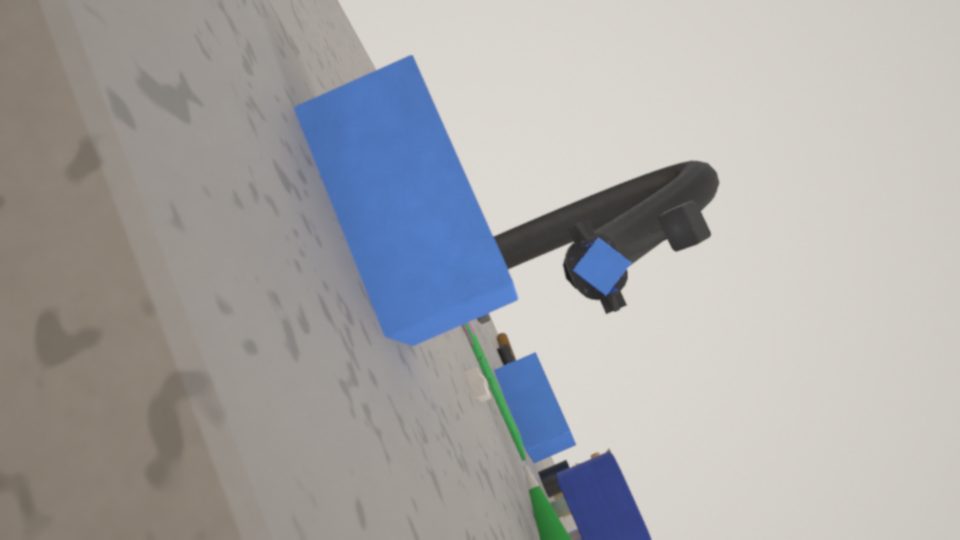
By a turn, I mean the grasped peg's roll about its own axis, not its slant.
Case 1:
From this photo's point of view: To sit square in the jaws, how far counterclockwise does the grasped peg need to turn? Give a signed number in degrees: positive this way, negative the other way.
-28.5
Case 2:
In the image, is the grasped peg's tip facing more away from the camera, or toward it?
toward
